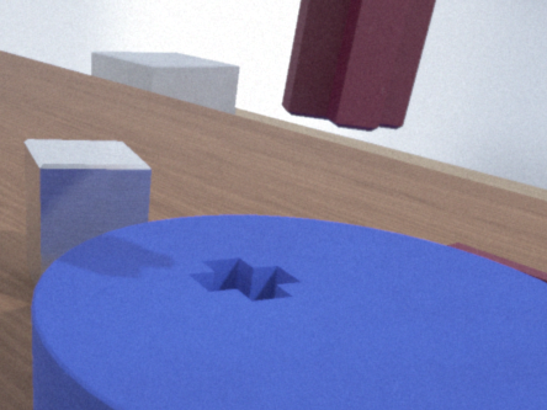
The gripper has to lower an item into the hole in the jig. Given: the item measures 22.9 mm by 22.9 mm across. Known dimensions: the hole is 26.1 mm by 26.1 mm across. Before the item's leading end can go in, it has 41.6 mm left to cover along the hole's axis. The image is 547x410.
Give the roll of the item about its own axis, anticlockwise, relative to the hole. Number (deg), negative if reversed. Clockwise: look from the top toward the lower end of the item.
-22
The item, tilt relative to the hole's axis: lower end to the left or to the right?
Left
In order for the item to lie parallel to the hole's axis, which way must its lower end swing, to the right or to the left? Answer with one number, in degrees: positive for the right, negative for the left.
+2
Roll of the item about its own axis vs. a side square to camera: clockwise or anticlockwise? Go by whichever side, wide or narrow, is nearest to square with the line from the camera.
Anticlockwise
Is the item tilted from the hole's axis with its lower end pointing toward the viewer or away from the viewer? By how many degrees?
Toward, 2°
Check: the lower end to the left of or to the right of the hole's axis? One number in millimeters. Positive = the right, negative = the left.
+15
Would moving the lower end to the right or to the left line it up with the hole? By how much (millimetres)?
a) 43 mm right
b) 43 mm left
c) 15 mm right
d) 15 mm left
d
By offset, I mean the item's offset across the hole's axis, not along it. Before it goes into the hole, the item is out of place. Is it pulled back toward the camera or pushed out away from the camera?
Pulled back
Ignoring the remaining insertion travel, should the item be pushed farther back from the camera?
Yes.
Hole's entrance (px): (245, 278)
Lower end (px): (339, 120)
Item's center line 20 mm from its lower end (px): (365, 7)
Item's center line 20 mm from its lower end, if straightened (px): (361, 6)
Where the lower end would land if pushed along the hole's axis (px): (303, 312)
